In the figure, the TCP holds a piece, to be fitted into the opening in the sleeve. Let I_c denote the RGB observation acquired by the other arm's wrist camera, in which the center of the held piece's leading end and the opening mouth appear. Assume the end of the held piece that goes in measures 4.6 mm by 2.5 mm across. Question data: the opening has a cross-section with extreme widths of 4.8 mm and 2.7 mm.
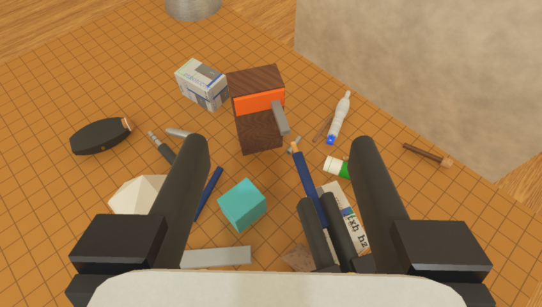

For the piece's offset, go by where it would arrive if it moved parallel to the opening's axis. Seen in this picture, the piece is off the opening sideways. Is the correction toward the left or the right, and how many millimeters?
Toward the left, 2.9 mm
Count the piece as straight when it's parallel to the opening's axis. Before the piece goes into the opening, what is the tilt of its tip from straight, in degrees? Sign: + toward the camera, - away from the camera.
+3°
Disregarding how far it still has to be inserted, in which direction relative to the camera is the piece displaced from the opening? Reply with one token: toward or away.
away
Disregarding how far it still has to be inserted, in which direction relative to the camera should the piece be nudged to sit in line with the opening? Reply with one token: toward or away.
toward
